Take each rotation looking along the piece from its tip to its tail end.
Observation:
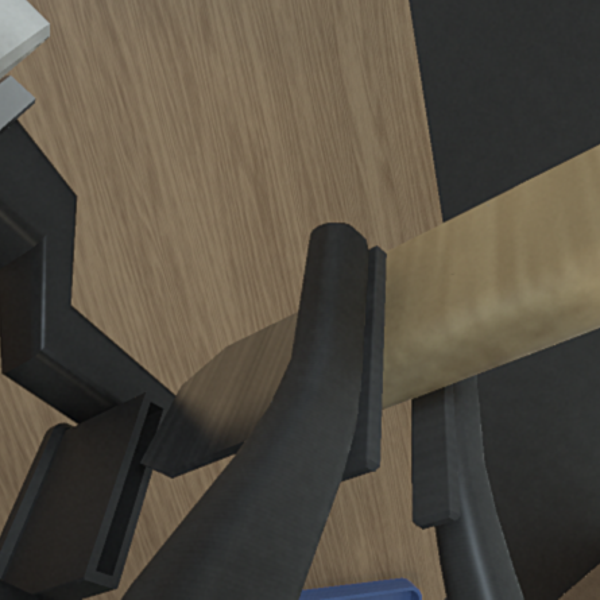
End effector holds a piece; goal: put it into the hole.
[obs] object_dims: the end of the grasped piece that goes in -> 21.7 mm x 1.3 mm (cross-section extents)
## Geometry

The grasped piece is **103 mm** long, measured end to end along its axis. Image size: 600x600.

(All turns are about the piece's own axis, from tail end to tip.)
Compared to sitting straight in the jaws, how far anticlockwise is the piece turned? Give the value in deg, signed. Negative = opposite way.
11.8
